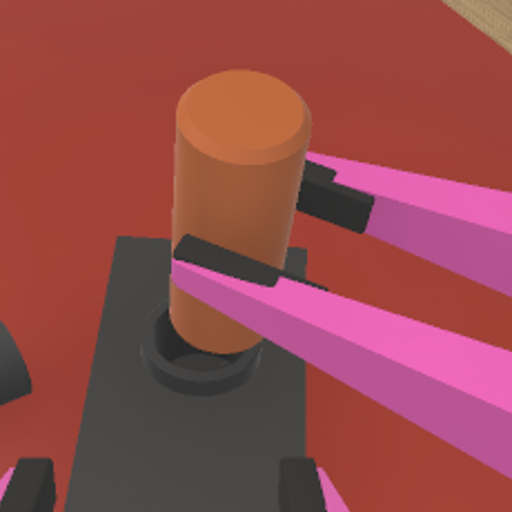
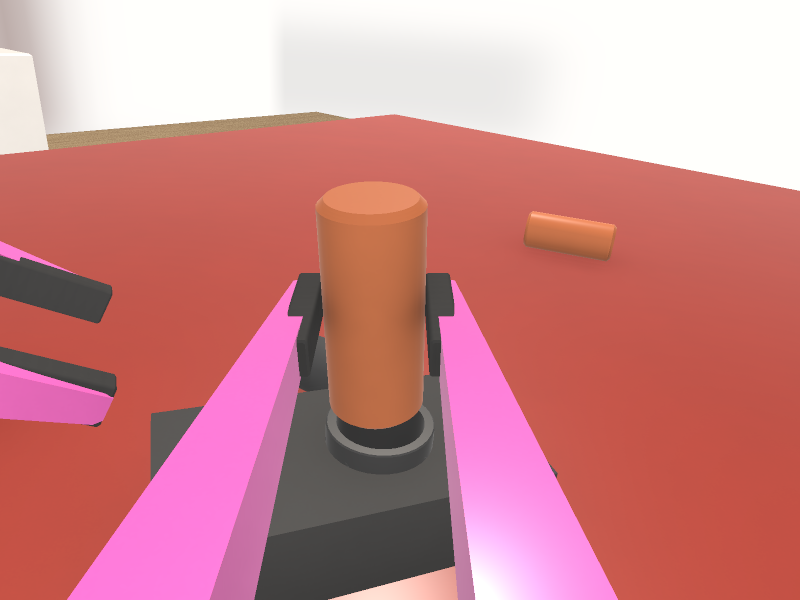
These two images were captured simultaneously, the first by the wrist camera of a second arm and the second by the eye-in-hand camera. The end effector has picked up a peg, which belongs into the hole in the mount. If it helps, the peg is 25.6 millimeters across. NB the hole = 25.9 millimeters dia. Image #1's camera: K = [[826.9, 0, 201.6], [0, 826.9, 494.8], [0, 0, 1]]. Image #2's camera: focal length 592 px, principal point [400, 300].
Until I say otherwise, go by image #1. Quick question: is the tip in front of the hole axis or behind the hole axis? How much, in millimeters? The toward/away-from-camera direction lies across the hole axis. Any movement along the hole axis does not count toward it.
3.6 mm in front

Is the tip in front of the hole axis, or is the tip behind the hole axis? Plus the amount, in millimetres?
3.6 mm in front

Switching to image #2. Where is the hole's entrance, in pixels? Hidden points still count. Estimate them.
[380, 420]

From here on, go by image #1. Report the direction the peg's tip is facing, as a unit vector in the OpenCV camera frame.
[-0.06, 0.46, 0.89]

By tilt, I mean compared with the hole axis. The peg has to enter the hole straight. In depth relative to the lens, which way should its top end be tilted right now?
Away from the lens

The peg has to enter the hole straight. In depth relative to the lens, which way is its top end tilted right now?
Toward the lens

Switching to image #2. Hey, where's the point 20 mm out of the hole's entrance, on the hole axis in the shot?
[385, 361]

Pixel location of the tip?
[376, 402]

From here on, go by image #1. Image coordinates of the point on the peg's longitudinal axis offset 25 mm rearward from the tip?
[229, 243]

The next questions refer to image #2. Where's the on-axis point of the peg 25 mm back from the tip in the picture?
[374, 325]

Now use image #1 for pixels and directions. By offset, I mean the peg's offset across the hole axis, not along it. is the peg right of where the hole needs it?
yes

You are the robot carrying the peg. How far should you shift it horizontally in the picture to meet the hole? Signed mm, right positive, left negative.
-4.7 mm

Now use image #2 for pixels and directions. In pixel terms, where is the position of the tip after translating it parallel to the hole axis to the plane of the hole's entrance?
[374, 432]

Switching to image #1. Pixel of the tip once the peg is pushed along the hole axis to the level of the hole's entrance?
[219, 345]

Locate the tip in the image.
[220, 316]

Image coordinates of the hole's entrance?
[201, 334]

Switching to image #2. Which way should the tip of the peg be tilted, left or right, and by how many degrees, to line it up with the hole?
Left, 4 degrees

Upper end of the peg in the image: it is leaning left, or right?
left
